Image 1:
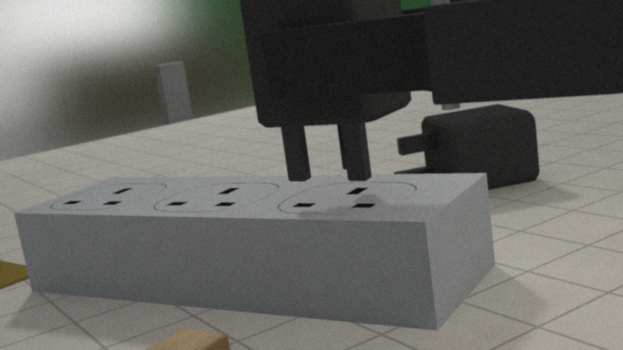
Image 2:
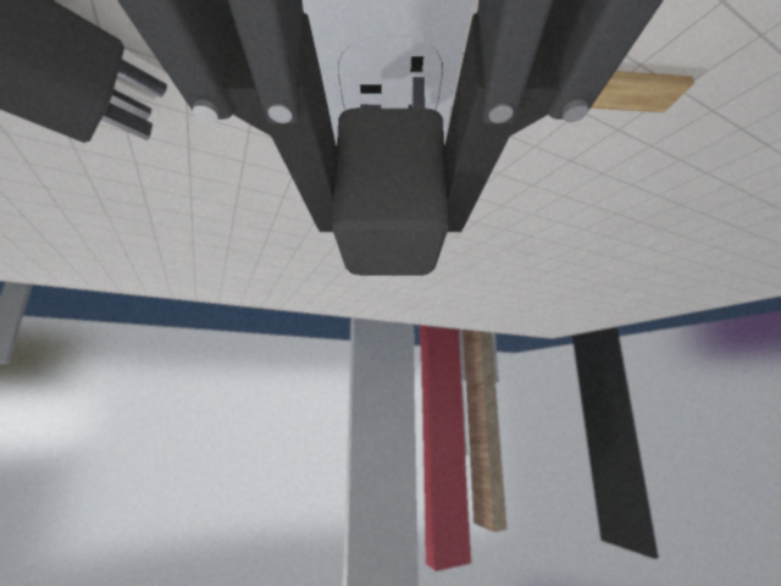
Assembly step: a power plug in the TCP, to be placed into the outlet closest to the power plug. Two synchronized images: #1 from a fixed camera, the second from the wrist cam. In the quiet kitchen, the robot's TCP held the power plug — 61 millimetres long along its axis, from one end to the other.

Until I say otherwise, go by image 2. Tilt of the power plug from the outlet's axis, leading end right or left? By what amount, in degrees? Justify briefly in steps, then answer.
Leading end at (390, 107)
50 mm back along its center line: (390, 226)
If it were straight, that would be at (390, 226)
The difference has a component of 0.6 px left
At about 2.93 px/mm, that's 0.6 / 2.93 = 0.2 mm
Its rear end leans asin(0.2 / 50) = 0° that way
=> 0°
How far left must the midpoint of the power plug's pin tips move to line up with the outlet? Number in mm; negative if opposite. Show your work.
Leading end at (390, 107), outlet at (390, 89)
Gap along the axis ≈ 8.4 mm
Pushed straight in, it lands at (390, 89)
Its miss has a component of 0.5 px right
Scale that way ≈ 2.58 px/mm
Offset = 0.5 / 2.58 = 0.2 mm
=> 0.2
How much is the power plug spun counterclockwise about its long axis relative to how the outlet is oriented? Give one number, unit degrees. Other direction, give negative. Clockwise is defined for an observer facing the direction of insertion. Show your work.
Across its leading end, its midline runs from (360, 107) to (421, 107)
Matched to the outlet, that would run from (360, 107) to (421, 107)
So it's rolled about 0°
=> 0
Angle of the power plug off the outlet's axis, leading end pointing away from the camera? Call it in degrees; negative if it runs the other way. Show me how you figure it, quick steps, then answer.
Leading end at (390, 107)
50 mm back along its center line: (390, 226)
If it were straight, that would be at (390, 226)
The difference has a component of 0.1 px towards the camera
At about 1.34 px/mm, that's 0.1 / 1.34 = 0.1 mm
Its rear end leans asin(0.1 / 50) = 0° that way
=> 0
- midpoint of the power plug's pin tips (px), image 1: (343, 172)
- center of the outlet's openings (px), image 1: (346, 197)
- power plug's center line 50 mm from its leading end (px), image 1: (323, 19)
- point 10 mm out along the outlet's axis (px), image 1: (342, 167)
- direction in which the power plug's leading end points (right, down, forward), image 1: [0.14, 0.97, 0.21]
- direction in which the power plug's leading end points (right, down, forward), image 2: [0.00, -0.96, 0.29]
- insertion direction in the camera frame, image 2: [0.00, -0.96, 0.29]
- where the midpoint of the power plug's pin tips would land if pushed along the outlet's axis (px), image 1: (346, 197)
